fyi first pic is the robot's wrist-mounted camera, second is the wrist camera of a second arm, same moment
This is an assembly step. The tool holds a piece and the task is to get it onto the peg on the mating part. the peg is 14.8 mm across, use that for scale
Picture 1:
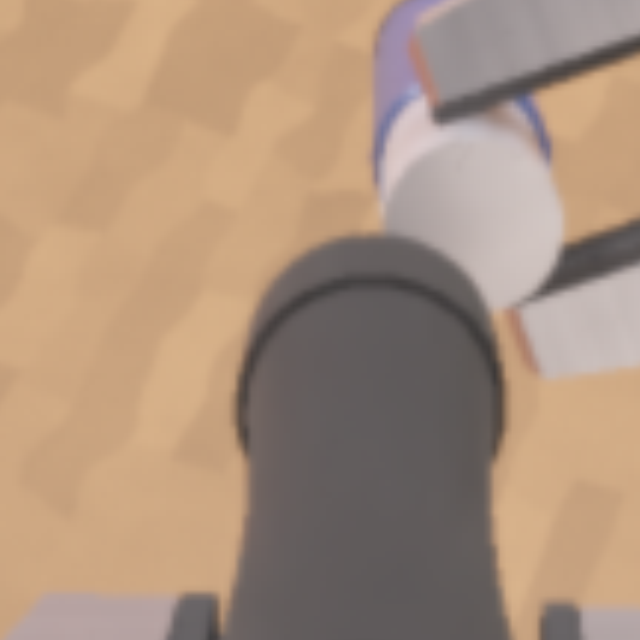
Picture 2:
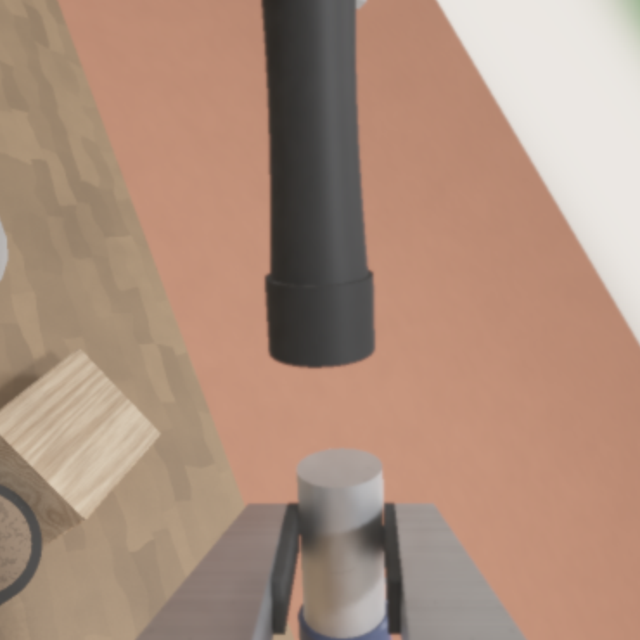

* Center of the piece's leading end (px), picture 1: (372, 355)
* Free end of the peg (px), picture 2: (339, 466)
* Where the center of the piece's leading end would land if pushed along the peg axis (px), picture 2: (325, 443)
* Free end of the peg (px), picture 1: (473, 226)
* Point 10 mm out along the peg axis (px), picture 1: (477, 253)

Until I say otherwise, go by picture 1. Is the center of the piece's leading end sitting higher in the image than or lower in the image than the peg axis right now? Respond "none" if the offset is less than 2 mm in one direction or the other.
Lower

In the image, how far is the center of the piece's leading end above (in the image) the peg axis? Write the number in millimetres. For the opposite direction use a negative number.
-6.0

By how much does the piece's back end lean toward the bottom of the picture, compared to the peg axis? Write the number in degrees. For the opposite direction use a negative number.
0
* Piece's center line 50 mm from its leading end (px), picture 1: (367, 590)
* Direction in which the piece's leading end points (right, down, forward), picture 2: [0.02, 0.97, 0.25]
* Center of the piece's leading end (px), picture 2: (322, 351)
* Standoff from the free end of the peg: 17.9 mm
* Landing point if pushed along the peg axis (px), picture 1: (373, 299)
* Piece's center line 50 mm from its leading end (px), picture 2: (310, 58)
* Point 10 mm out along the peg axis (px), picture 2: (337, 412)
